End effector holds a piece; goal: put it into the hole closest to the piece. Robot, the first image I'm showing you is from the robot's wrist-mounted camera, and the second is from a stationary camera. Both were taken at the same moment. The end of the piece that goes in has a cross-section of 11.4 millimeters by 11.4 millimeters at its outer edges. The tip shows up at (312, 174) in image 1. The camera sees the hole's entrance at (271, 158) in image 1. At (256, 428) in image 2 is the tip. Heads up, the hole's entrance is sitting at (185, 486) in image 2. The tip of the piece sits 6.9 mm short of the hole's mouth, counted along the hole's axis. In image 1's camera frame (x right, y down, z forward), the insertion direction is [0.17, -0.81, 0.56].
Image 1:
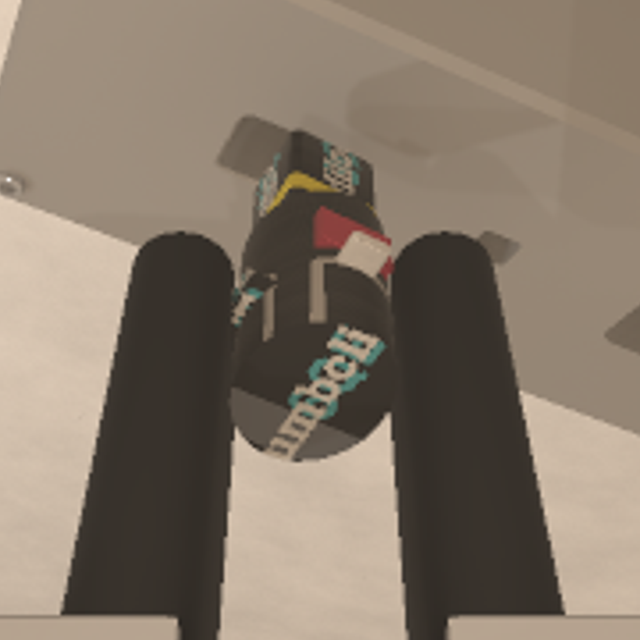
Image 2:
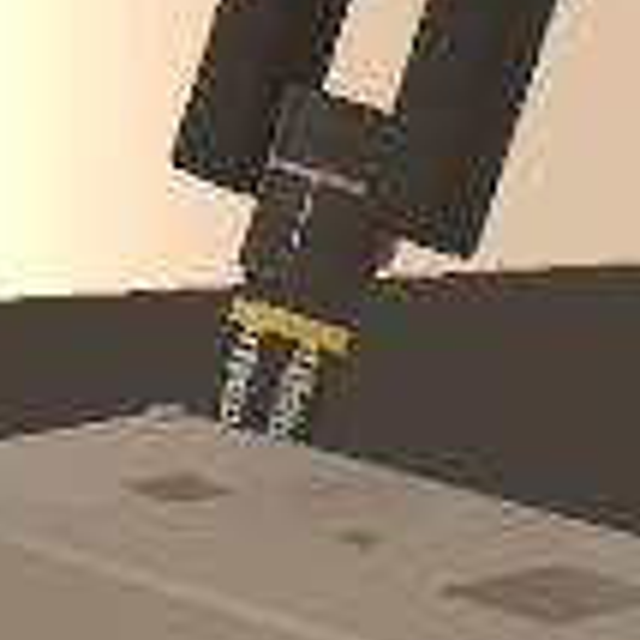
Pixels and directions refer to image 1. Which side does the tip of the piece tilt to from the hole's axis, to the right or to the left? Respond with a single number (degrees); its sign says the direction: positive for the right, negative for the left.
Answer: -6
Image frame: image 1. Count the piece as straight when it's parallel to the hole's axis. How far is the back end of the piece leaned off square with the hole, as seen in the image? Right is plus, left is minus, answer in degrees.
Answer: 6°
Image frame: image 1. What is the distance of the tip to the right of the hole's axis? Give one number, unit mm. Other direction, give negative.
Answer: 5.7
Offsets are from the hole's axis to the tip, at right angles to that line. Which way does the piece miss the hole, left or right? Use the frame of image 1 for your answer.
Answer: right
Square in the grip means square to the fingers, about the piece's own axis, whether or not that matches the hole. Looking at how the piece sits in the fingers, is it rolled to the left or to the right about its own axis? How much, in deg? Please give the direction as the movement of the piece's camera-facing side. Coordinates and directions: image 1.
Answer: Right, 29°
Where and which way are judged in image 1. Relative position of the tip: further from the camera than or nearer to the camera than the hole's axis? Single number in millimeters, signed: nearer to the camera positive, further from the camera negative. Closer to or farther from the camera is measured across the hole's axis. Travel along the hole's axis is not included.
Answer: 7.2
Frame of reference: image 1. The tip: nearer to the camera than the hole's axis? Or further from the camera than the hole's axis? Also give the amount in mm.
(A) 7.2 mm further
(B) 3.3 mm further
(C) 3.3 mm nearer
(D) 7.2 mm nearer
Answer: D
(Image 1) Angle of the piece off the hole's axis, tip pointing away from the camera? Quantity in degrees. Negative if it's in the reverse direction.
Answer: 20
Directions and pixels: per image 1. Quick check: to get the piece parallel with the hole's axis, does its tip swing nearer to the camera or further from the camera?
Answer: Nearer
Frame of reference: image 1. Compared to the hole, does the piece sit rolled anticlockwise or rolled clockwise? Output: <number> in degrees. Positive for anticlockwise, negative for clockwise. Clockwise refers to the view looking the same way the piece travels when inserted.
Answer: -5
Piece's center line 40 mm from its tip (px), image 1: (312, 382)
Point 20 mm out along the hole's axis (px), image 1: (240, 279)
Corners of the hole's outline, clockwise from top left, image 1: (244, 114), (329, 149), (296, 198), (215, 166)
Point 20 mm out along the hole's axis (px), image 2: (187, 329)
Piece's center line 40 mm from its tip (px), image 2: (354, 121)
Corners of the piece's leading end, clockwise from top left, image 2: (205, 413), (250, 426), (307, 444), (262, 431)
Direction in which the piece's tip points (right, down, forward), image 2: [-0.30, 0.95, 0.12]
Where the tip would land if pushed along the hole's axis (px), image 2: (255, 482)
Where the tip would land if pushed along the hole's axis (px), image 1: (322, 133)
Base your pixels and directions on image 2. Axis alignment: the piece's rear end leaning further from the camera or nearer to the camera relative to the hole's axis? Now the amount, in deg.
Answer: Further, 13°
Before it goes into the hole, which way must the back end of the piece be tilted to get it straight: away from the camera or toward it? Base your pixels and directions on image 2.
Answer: The back end must be tilted 13° toward the camera.
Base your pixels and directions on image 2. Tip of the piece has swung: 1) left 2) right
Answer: 1
